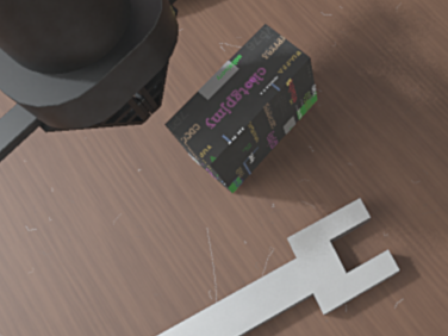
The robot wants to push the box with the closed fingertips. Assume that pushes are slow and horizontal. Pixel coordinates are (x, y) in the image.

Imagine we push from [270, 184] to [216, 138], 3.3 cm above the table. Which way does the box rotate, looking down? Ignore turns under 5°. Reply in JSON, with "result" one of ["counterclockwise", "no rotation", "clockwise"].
{"result": "clockwise"}
